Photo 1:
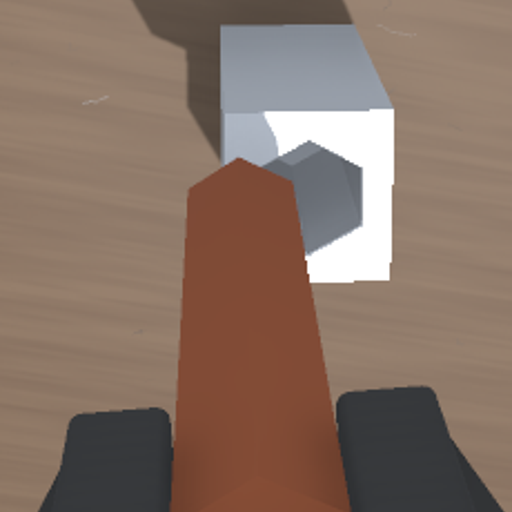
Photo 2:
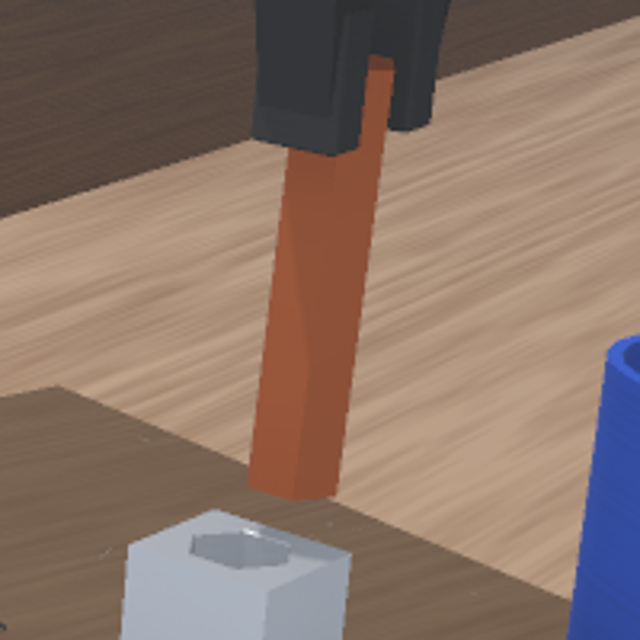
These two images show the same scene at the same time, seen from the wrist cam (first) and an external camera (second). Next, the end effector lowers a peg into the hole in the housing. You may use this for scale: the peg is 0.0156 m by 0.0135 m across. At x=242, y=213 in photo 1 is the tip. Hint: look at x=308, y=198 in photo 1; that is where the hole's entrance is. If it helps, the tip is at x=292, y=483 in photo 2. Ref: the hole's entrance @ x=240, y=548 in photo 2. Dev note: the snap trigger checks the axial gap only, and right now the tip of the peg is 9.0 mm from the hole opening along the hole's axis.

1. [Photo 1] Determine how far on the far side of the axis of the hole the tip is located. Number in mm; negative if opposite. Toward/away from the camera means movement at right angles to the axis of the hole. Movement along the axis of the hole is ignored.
-3.4
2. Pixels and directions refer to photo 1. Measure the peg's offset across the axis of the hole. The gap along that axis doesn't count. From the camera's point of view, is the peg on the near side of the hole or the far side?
The near side.
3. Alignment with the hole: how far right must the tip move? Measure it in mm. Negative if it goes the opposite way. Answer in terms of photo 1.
9.1
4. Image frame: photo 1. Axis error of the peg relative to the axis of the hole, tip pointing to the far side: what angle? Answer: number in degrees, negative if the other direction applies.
1
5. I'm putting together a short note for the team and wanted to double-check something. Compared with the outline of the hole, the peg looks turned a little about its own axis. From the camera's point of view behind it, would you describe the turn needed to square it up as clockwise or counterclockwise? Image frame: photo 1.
Clockwise
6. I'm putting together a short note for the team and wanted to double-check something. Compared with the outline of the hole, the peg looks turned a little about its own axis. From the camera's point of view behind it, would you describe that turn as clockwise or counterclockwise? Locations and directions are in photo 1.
Counterclockwise
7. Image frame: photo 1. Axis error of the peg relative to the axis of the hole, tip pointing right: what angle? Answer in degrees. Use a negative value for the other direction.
0
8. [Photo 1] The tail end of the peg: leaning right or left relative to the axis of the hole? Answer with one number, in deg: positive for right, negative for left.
0
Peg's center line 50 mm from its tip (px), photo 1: x=256, y=441
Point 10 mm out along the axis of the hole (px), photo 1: x=315, y=230
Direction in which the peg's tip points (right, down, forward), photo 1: [-0.04, -0.24, 0.97]
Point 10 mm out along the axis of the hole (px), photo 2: x=246, y=487
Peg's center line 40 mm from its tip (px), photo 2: x=324, y=231
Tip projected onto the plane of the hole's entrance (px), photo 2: x=286, y=537
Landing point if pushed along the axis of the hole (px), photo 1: x=240, y=185
